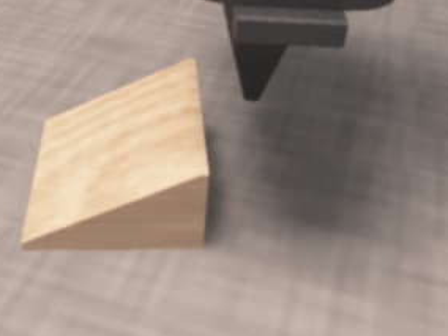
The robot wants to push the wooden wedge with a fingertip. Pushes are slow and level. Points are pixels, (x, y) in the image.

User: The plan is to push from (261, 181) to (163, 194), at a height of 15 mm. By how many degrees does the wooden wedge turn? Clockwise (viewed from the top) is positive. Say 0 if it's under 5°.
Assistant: 22
